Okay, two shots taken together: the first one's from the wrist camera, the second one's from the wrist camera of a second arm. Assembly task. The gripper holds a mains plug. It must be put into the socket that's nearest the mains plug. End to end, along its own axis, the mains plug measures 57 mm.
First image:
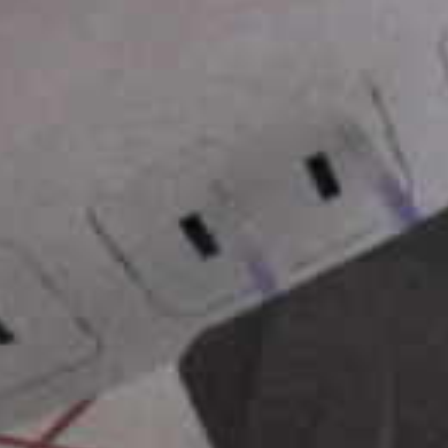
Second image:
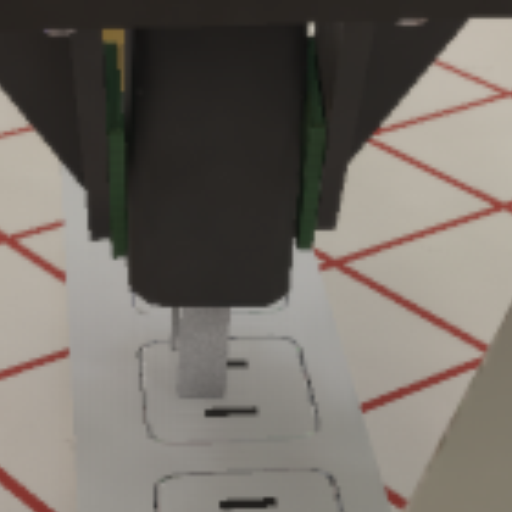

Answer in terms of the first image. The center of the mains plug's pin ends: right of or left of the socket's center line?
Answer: Right
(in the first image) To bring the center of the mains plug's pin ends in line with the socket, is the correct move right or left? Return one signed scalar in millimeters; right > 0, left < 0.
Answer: -3.9
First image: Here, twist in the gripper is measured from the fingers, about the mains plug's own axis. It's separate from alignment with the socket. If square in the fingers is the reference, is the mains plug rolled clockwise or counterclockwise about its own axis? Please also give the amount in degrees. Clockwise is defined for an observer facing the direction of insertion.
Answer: 0°
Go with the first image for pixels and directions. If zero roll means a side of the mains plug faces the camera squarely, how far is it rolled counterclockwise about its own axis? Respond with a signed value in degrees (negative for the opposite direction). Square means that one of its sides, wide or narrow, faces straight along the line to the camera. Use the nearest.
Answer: -2
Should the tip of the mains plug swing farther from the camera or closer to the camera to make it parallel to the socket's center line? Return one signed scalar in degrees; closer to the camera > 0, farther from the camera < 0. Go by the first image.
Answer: -3
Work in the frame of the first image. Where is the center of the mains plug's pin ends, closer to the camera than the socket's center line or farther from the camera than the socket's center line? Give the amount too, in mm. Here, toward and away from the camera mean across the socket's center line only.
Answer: 3.6 mm closer
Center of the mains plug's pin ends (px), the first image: [288, 168]
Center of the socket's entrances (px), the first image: [261, 207]
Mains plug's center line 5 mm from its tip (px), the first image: [311, 207]
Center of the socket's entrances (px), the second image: [226, 387]
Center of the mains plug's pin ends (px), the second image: [196, 372]
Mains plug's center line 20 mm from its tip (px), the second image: [203, 235]
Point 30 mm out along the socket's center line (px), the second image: [226, 175]
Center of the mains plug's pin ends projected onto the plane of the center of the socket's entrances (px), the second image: [196, 374]
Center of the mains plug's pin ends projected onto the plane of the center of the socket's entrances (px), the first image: [287, 166]
